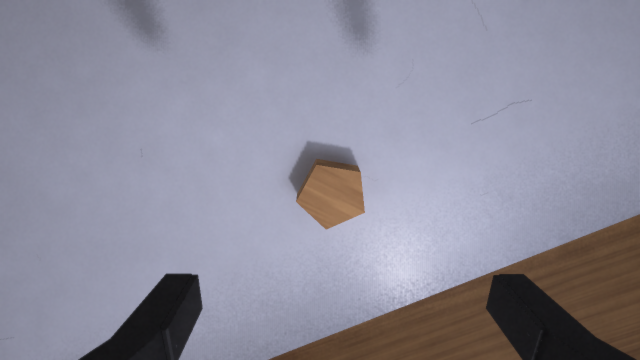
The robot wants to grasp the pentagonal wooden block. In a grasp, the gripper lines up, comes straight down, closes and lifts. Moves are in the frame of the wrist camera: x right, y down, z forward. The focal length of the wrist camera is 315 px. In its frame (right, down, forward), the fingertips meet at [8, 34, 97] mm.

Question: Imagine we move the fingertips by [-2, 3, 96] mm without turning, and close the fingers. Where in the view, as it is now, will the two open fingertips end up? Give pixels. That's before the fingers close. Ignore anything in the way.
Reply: [257, 240] and [402, 241]

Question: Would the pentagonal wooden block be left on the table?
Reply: Yes

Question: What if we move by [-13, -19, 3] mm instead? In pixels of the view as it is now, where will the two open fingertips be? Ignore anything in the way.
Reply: [162, 227] and [442, 228]

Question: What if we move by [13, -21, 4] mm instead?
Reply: [246, 220] and [520, 222]
